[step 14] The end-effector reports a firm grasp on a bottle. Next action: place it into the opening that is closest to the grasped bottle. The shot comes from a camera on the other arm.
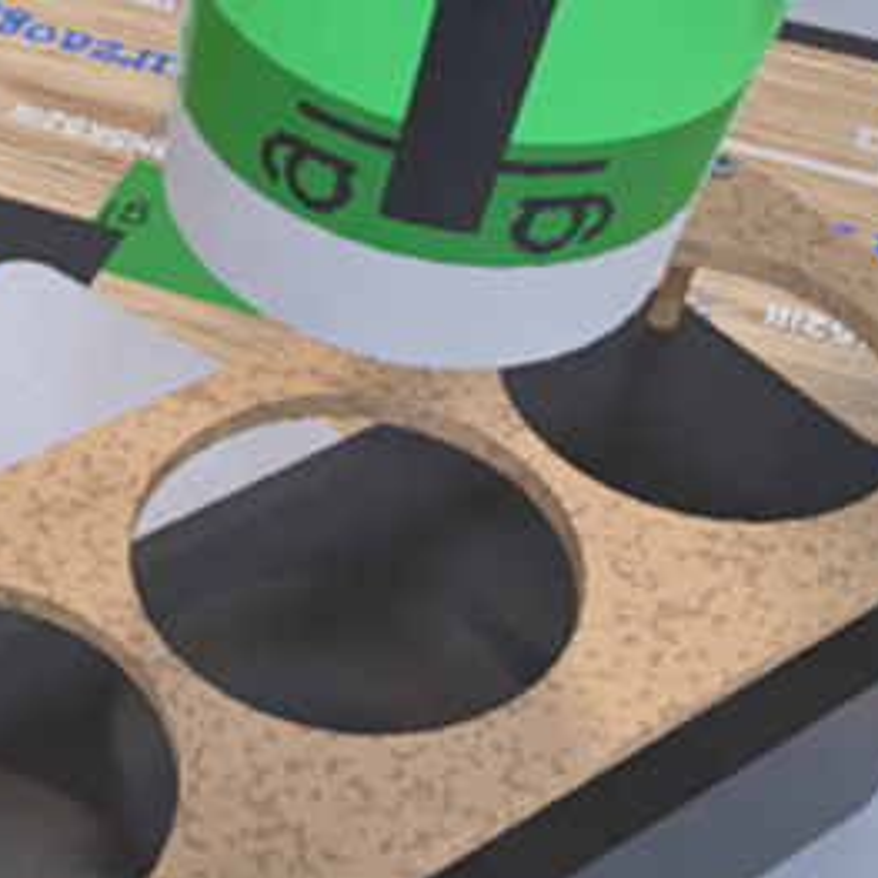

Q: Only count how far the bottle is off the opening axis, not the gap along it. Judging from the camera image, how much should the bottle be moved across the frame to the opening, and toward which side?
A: 1.9 mm toward the right

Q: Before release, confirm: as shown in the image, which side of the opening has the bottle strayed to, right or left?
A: Left

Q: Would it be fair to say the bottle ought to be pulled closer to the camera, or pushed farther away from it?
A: pushed

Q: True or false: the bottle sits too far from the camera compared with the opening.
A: False

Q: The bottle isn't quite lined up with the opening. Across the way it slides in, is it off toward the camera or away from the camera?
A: toward

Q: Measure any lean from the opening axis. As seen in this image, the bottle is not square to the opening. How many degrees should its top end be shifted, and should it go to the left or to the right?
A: 4.4 degrees, to the left

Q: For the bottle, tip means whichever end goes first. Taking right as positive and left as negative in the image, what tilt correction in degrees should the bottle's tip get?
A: 4.4°

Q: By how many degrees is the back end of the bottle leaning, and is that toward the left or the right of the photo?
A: 4.4°, toward the right.
